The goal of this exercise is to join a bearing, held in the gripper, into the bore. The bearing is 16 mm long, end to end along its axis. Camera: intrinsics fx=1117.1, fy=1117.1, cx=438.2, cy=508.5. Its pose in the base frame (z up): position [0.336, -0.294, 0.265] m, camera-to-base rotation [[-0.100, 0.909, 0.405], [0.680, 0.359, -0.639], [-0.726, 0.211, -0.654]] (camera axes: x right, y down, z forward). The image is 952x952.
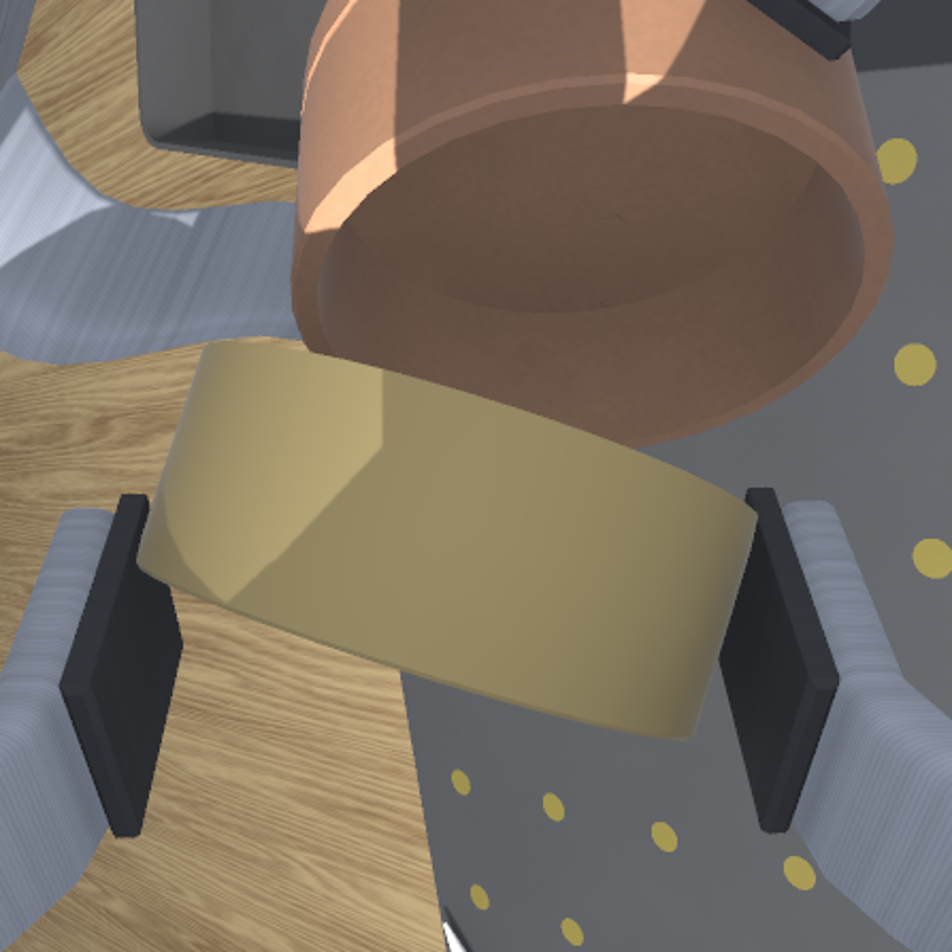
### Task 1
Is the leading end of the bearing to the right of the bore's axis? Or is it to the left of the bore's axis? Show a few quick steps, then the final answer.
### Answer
Leading end at (477, 441), bore at (584, 311)
Gap along the axis ≈ 12.4 mm
Pushed straight in, it lands at (474, 311)
Its miss has a component of 109.7 px left
Scale that way ≈ 12.21 px/mm
Offset = 109.7 / 12.21 = 9.0 mm
So: Left

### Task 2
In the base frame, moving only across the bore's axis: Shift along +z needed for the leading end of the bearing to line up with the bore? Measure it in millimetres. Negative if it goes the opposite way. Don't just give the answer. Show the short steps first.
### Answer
Move right ≈ 9.0 mm, along [-0.18, 0.72, -0.67]
Move to the far side ≈ 1.0 mm, along [0.76, -0.33, -0.56]
z: 9.0 × -0.67 + 1.0 × -0.56 = -6.6 mm
So: -6.6

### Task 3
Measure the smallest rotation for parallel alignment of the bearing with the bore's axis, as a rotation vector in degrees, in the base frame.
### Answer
[-12, -9, 26]

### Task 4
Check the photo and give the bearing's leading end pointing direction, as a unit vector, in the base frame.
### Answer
[-0.88, -0.17, -0.45]

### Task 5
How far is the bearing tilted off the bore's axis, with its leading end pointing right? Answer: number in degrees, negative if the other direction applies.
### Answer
20

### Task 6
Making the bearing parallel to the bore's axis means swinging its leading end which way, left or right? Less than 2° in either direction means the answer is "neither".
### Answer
Left

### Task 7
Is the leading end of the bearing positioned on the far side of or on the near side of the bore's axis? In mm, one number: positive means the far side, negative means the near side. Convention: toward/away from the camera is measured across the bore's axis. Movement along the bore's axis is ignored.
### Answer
-1.0

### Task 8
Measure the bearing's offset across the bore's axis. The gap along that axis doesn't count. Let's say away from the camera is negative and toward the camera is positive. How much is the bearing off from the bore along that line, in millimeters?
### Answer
+1.0 mm

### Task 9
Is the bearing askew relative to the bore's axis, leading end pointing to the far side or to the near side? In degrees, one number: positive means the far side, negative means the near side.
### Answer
-22
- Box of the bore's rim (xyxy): [317, 106, 863, 445]
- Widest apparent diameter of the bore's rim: 549 px
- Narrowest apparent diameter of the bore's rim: 336 px
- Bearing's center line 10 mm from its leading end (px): (438, 565)
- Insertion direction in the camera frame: [-0.01, -0.89, 0.46]
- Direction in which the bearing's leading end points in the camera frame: [0.30, -0.95, 0.05]
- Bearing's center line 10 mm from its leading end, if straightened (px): (480, 559)
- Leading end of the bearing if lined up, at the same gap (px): (594, 441)
